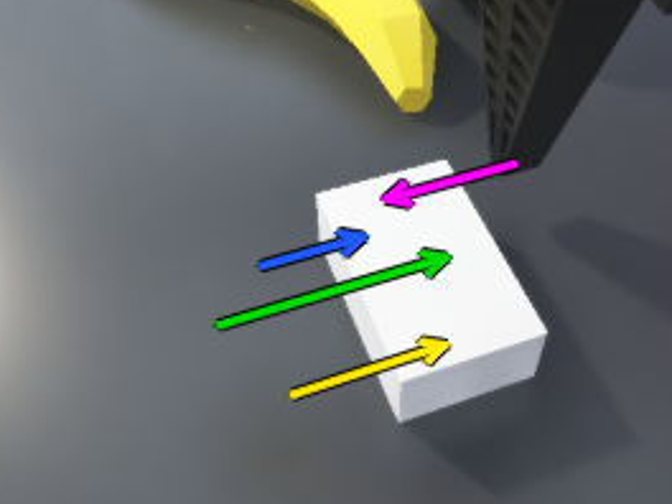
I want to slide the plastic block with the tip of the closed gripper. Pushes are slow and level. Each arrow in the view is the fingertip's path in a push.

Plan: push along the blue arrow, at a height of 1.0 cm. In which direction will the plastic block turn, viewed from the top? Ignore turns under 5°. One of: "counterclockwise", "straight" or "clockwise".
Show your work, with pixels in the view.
The push goes from (262, 265) to (362, 237).
In the view, it goes mostly right.
The center of mass is at (423, 283).
The push's line passes above the center of mass.
Pushing right, above the center of mass, turns it clockwise.
Answer: clockwise
